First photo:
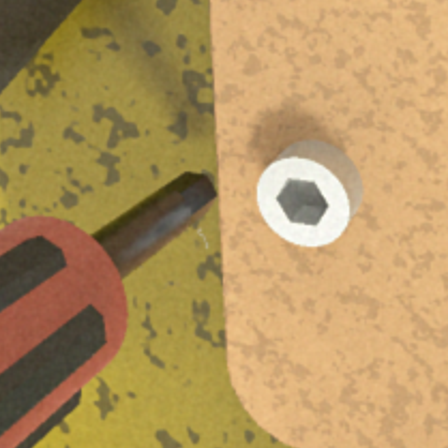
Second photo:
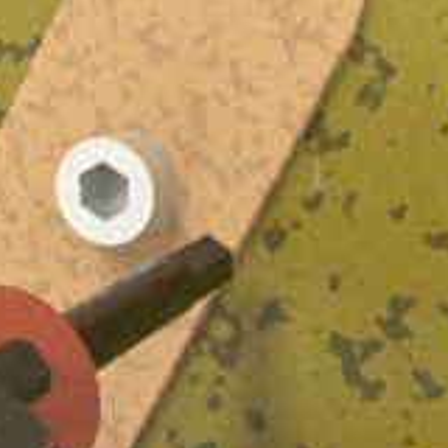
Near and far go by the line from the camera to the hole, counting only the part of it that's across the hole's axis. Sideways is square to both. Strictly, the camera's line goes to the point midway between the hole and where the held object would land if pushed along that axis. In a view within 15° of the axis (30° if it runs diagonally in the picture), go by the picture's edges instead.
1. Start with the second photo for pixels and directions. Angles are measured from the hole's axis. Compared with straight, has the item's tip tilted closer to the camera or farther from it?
Closer to the camera.

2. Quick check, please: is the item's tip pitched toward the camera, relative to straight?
Yes

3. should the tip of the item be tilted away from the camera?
yes

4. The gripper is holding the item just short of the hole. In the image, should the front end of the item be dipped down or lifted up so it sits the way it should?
down

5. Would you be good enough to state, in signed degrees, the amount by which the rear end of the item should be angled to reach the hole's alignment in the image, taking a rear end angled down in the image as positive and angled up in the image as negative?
-2.8°

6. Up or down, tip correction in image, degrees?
Down 2.8°

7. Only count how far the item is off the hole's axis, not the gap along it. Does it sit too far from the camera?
No.

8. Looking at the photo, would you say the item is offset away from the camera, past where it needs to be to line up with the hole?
No

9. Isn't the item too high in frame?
No
